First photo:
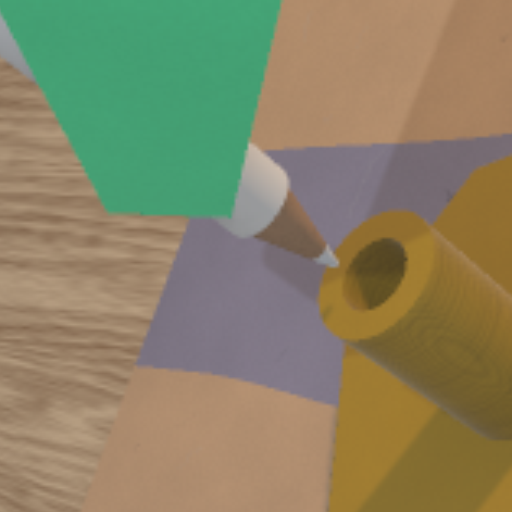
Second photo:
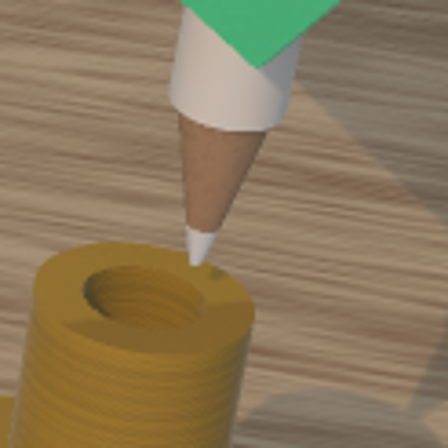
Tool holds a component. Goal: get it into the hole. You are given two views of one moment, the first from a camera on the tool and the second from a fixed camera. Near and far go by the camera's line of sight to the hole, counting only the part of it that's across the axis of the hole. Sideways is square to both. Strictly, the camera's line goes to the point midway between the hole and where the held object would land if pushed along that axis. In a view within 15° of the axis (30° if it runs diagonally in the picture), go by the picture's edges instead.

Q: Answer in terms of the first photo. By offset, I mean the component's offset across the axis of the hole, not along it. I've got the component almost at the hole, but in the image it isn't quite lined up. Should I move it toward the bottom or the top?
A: top

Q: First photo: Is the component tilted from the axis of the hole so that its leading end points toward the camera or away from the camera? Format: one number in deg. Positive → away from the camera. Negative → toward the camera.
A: -1.6

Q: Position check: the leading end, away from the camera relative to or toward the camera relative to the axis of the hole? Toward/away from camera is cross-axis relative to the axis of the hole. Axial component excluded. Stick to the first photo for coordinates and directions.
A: Away
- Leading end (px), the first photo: (335, 264)
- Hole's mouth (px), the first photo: (374, 274)
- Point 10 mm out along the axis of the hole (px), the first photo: (330, 240)
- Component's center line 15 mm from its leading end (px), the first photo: (266, 208)
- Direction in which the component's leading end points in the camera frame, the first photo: [0.64, 0.34, 0.68]
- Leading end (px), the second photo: (195, 263)
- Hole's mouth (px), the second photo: (144, 297)
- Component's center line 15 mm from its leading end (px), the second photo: (224, 118)
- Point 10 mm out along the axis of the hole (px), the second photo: (161, 200)
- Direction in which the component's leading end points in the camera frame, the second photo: [-0.14, 0.80, 0.58]
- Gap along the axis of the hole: 3.9 mm
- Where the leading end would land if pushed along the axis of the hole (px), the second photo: (188, 300)
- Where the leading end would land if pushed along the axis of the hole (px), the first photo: (352, 277)

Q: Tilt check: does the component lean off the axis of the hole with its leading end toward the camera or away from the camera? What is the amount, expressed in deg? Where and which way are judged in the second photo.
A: 1.9 deg away
